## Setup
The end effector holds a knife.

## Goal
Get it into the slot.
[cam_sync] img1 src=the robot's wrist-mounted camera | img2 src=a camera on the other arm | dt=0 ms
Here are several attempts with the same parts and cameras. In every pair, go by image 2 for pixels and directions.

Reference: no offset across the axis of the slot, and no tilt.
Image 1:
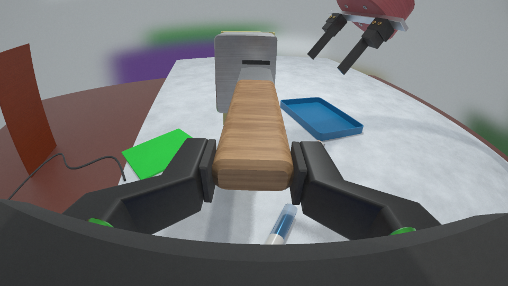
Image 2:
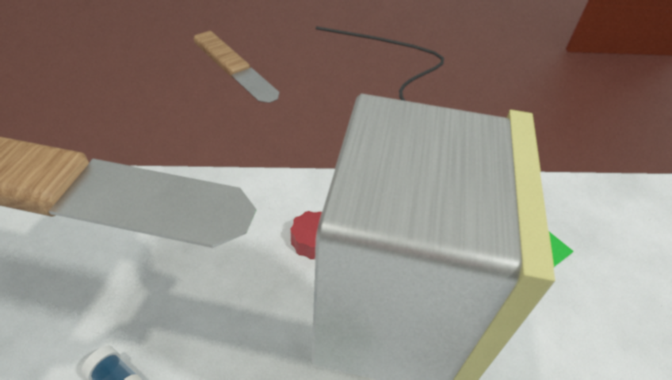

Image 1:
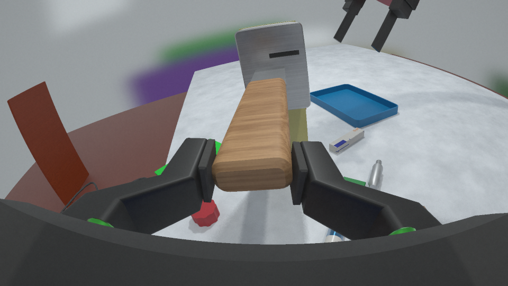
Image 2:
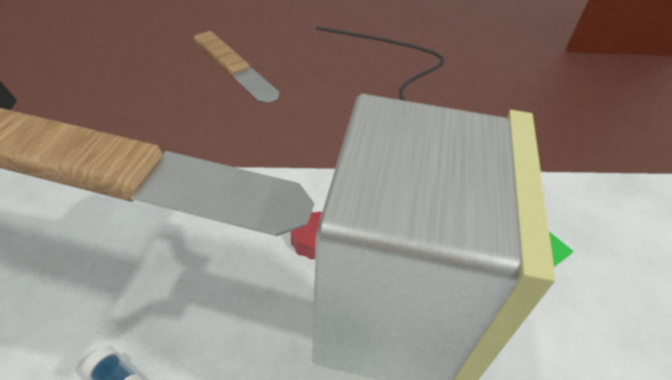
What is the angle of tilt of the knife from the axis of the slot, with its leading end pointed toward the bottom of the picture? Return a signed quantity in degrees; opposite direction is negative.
3
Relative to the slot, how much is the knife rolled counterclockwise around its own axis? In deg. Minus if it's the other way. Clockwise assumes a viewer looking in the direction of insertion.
0
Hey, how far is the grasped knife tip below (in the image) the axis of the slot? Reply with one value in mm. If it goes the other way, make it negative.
-6.1
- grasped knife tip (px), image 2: (310, 213)
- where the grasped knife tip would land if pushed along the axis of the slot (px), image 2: (336, 219)

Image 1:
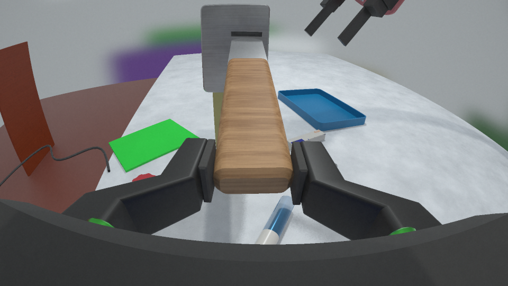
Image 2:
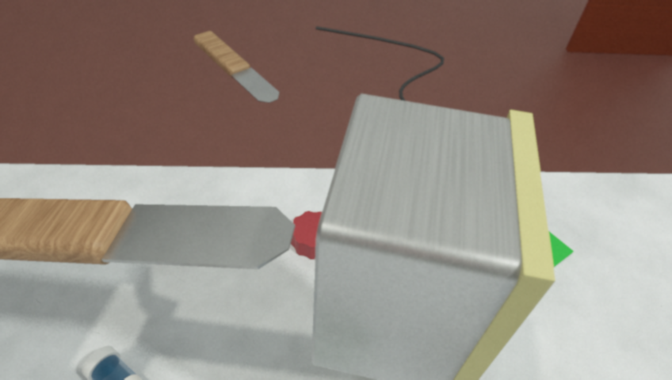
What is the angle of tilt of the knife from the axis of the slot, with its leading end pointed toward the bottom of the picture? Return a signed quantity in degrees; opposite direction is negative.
-9
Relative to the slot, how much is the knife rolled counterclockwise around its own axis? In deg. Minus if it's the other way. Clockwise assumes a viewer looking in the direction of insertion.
0
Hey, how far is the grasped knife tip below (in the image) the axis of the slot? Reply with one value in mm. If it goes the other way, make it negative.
2.4
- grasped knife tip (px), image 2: (291, 237)
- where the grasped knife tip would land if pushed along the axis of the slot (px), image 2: (327, 244)
